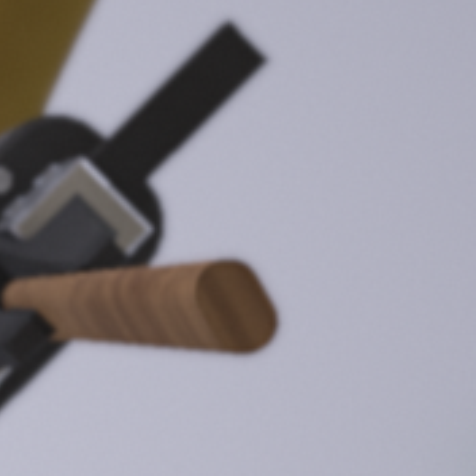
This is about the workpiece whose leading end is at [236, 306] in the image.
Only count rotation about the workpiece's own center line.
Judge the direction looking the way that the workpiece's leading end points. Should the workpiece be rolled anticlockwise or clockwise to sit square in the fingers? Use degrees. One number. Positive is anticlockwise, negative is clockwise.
-14
